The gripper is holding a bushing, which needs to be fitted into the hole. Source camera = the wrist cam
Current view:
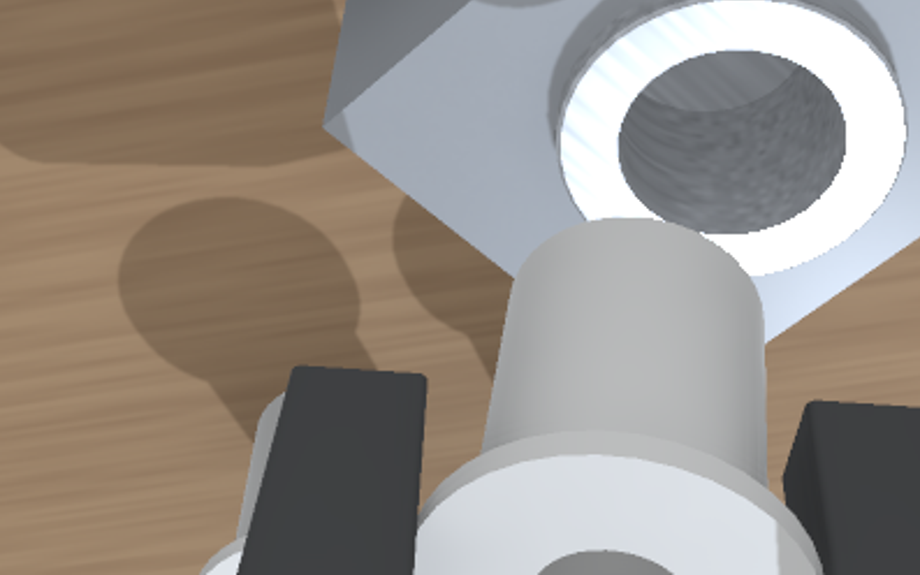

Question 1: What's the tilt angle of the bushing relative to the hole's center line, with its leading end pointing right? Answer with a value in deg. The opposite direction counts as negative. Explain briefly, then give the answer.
Leading end at [635, 318]
20 mm back along its center line: [619, 517]
If it were straight, that would be at [652, 520]
The difference has a component of 33.1 px left
At about 14.32 px/mm, that's 33.1 / 14.32 = 2.3 mm
Its rear end leans asin(2.3 / 20) = 7° that way, so its leading end points right
Answer: 7

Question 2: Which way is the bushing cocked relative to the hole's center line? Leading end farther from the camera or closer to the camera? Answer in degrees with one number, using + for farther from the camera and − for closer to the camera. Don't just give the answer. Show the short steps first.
If it were straight, the bushing would be seen about 43° from end-on
It's seen about 42° from end-on
Its rear end leans 43 - 42 = 1° closer to the camera, so its leading end points farther from the camera
Answer: 1

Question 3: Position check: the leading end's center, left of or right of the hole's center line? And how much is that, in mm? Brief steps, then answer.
Leading end at [635, 318], hole at [732, 145]
Gap along the axis ≈ 20.9 mm
Pushed straight in, it lands at [621, 158]
Its miss has a component of 111.4 px left
Scale that way ≈ 10.88 px/mm
Offset = 111.4 / 10.88 = 10.2 mm
Answer: left, 10.2 mm
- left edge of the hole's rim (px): [618, 159]
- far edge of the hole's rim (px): [742, 234]
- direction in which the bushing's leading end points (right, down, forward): [0.13, -0.45, 0.88]
